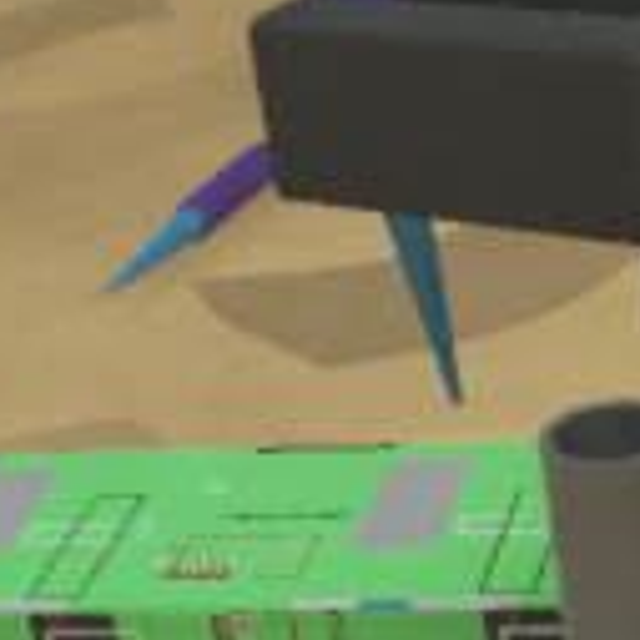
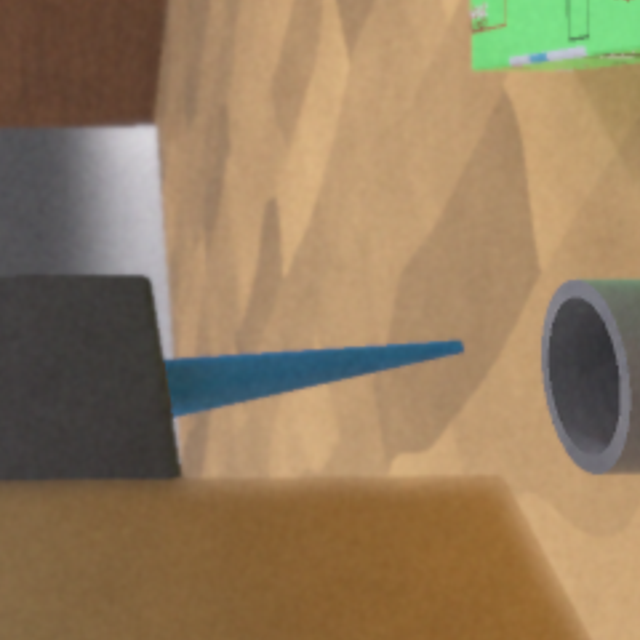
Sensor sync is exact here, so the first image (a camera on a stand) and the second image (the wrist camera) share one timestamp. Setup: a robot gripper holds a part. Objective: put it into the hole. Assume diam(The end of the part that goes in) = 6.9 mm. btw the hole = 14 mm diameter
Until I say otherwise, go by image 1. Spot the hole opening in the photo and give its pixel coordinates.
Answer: (612, 432)
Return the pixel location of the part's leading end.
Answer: (457, 402)
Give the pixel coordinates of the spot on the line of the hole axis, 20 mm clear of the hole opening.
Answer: (592, 269)
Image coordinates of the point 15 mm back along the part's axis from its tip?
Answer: (427, 290)
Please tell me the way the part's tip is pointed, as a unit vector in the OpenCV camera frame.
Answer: [0.22, 0.83, 0.52]
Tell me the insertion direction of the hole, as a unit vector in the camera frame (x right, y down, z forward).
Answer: [0.14, 0.90, 0.41]
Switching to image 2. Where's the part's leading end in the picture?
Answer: (461, 346)
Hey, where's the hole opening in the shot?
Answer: (581, 375)
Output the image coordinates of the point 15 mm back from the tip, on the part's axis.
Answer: (320, 366)
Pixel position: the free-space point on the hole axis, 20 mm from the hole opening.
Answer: (361, 377)
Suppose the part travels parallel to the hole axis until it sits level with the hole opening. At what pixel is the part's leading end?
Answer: (505, 345)
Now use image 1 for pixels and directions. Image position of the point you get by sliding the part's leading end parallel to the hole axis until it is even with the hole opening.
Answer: (462, 439)
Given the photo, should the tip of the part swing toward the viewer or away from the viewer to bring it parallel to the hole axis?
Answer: Toward
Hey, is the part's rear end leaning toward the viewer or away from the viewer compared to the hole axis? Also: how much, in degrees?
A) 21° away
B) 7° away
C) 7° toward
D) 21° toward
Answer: C
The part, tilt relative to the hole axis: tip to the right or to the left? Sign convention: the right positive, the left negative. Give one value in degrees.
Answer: 5
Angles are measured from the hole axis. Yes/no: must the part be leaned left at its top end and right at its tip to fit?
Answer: no
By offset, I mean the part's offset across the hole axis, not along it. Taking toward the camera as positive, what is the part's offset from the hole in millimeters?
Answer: -3 mm
